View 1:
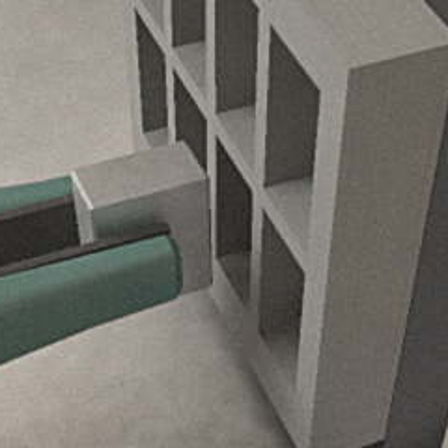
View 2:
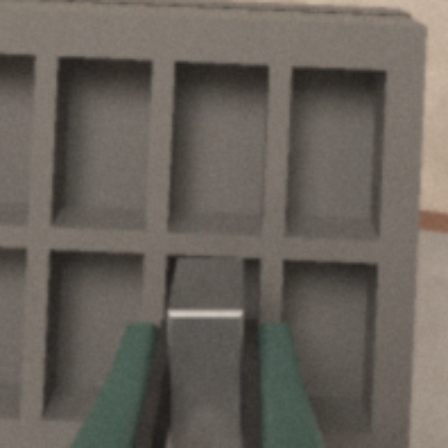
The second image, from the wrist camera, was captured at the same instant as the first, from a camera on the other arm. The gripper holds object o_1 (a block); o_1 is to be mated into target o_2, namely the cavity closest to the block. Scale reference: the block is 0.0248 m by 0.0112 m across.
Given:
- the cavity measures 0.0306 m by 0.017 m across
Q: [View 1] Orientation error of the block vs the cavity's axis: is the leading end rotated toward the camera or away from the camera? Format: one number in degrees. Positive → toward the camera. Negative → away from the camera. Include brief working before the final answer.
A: Leading end at (200, 215)
10 mm back along its center line: (147, 229)
If it were straight, that would be at (147, 229)
The difference has a component of 0.0 px away from the camera
At about 1.28 px/mm, that's 0.0 / 1.28 = 0.0 mm
Its rear end leans asin(0.0 / 10) = 0° that way
Answer: 0
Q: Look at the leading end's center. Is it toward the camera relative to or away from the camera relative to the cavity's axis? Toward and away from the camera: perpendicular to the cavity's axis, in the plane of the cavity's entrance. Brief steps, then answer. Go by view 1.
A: View 1: leading end at (200, 215), cavity at (232, 228)
View 2: leading end at (210, 329), cavity at (210, 342)
Let g be the gap along the axis, d the offset away from view 1's camera, and s the offset downward in view 1
s ≈ -3.7 mm
In view 1 it looks 5.0 mm out along the axis: 0.96 g + 0.29 d = 5.0
In view 2 it looks 0.0 mm across the axis (right is positive): -0.68 d + 0.73 s = 0.0
Solving: g = 6.4 mm, d = -4.0 mm
Answer: toward
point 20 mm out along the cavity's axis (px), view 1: (130, 256)
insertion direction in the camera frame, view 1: [0.92, -0.31, 0.25]
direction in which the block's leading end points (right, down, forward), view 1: [0.92, -0.31, 0.25]
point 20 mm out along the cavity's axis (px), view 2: (204, 405)
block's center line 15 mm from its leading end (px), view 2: (207, 375)
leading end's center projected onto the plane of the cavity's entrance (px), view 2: (212, 312)
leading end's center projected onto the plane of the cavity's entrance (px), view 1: (233, 206)
